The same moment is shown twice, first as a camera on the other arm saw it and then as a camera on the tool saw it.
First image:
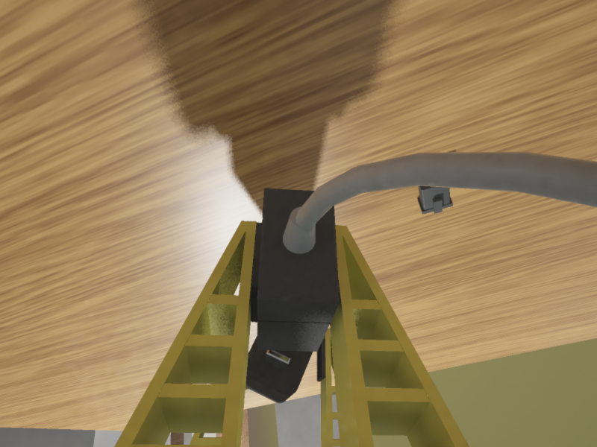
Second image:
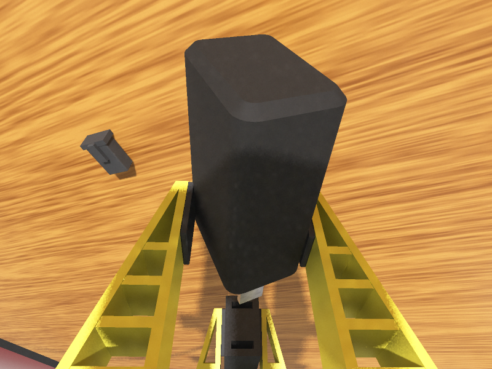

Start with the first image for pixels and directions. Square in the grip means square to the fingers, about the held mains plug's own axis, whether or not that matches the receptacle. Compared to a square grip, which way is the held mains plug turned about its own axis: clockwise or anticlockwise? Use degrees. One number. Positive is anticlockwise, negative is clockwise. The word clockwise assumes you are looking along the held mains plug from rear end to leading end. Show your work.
Across its leading end, its midline runs from (277, 328) to (299, 338)
Square in the fingers, that would run from (276, 332) to (300, 333)
So it's rolled about 23° anticlockwise
Answer: +23
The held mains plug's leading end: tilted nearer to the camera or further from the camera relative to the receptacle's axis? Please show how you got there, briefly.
Leading end at (288, 333)
50 mm back along its center line: (278, 361)
If it were straight, that would be at (280, 375)
The difference has a component of 13.2 px further from the camera
At about 2.77 px/mm, that's 13.2 / 2.77 = 4.8 mm
Its rear end leans asin(4.8 / 50) = 6° that way, so its leading end points nearer to the camera
Answer: Nearer
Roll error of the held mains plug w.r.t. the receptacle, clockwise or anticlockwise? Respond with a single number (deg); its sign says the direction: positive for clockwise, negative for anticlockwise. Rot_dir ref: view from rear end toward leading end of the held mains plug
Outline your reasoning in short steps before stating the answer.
Across its leading end, its midline runs from (277, 328) to (299, 338)
Matched to the receptacle, that would run from (276, 332) to (300, 333)
So it's rolled about 23° anticlockwise
Answer: -23
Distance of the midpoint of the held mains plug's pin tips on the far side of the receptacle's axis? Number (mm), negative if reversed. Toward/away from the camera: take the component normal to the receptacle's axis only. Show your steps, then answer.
The first image: leading end at (288, 333), receptacle at (288, 302)
The second image: leading end at (239, 278), receptacle at (242, 324)
Let g be the gap along the axis, d the offset away from the first image's camera, and s the offset to the right in the first image
s ≈ 1.4 mm
In the first image it looks 7.8 mm out along the axis: 0.37 g - 0.93 d + 0.02 s = 7.8
In the second image it looks 11.3 mm out along the axis: 0.33 g + 0.91 d - 0.27 s = 11.3
Solving: g = 27.9 mm, d = 2.7 mm
Answer: +2.7
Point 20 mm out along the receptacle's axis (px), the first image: (283, 333)
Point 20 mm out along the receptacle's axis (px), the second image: (245, 299)
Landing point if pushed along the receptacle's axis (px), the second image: (236, 316)
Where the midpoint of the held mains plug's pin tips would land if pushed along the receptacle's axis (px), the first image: (297, 291)
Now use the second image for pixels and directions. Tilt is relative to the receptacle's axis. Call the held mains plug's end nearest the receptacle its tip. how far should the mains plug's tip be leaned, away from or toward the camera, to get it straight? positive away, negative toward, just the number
+6°
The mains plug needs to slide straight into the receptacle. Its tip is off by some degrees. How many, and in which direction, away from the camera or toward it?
6 degrees, toward the camera.
